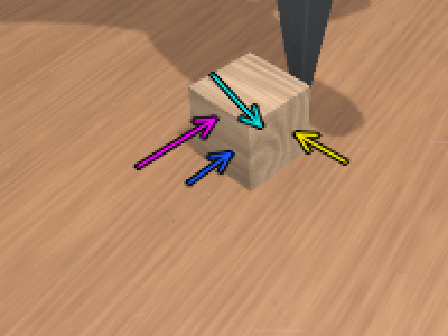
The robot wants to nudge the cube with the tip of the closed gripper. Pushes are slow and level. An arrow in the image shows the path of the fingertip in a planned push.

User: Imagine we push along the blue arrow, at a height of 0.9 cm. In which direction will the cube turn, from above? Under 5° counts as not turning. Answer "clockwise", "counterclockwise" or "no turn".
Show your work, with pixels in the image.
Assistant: The push goes from [188, 182] to [229, 153].
In the image, it goes mostly right.
The center of mass is at [249, 119]. Projected to the push's height, it's at [250, 138].
The push's line passes through the center of mass.
Pushing right, through the center of mass, slides it with almost no turn.
Answer: no turn
